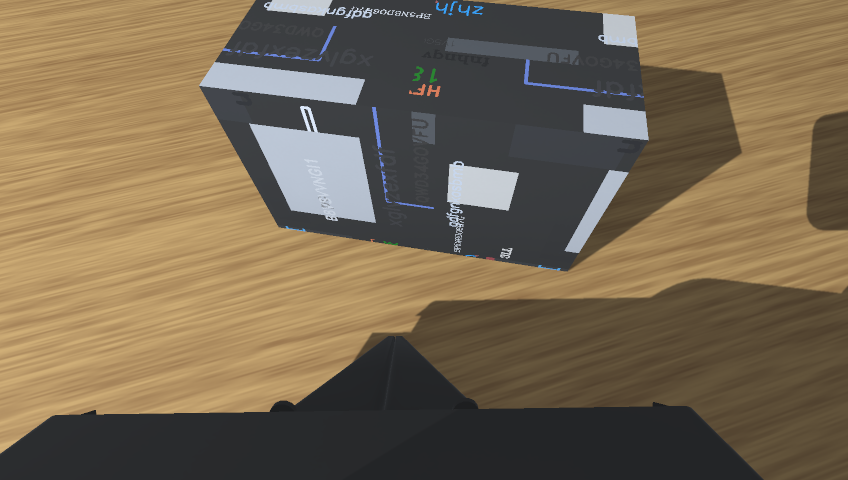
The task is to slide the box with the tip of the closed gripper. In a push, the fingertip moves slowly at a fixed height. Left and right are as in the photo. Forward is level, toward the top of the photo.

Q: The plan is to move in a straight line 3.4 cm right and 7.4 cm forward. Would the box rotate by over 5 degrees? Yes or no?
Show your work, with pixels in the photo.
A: The push goes from (395, 341) to (484, 162).
In the photo, it goes mostly up.
The center of mass is at (429, 138). Projected to the push's height, it's at (429, 188).
The push's line passes right of the center of mass.
Pushing up, right of the center of mass, turns it counterclockwise.
Answer: Yes

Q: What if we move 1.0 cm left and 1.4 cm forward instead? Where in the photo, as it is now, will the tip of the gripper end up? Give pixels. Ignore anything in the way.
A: (367, 300)
